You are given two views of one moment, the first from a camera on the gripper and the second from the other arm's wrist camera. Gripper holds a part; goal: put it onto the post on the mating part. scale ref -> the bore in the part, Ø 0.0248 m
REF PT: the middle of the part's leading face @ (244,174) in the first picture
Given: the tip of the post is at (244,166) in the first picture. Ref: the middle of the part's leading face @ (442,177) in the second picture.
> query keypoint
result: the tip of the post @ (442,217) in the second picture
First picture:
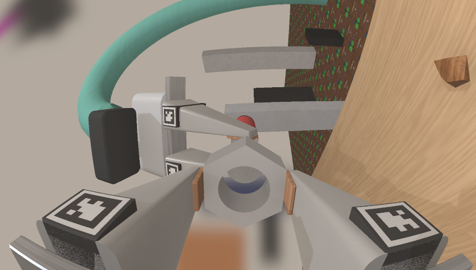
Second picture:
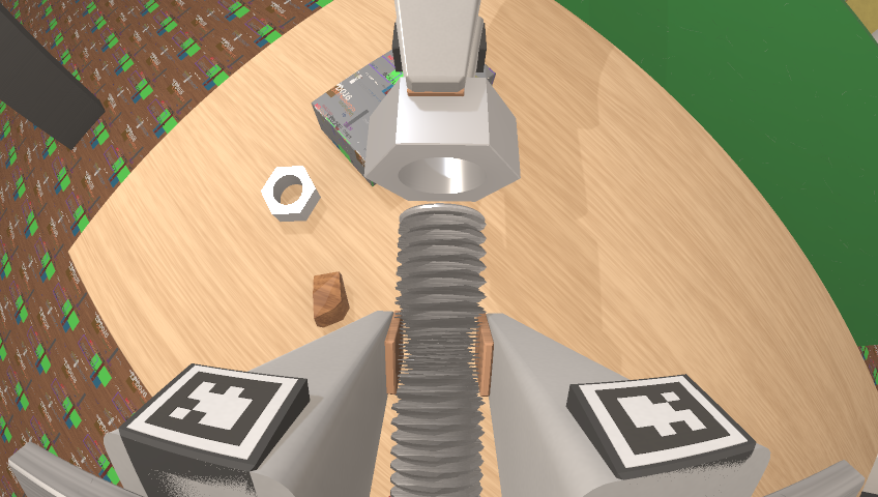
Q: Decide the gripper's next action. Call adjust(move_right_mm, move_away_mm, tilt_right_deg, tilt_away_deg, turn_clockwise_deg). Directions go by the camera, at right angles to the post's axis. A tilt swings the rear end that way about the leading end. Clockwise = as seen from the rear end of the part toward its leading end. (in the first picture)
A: adjust(0.0, 0.2, 1, 1, 0)
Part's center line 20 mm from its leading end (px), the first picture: (244,190)
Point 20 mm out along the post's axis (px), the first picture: (244,180)
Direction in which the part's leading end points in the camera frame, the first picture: [0.04, -0.21, 0.98]
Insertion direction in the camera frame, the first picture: [0.03, -0.22, 0.98]
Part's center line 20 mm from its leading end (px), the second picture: (442,117)
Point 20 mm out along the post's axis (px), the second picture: (443,152)
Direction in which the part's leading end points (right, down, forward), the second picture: [-0.01, 0.97, -0.24]
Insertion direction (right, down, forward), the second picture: [-0.02, 0.97, -0.25]
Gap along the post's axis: 12.0 mm
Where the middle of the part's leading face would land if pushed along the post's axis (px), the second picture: (441,217)
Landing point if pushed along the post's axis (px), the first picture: (244,166)
